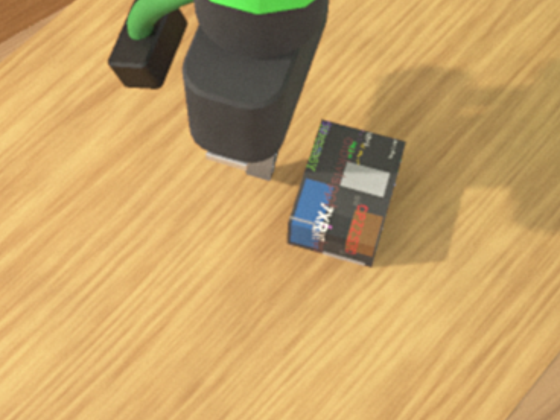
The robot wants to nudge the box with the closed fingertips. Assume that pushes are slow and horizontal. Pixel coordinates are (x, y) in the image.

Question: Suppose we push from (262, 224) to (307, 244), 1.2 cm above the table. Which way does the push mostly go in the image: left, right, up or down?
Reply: right

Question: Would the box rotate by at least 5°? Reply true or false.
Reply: true
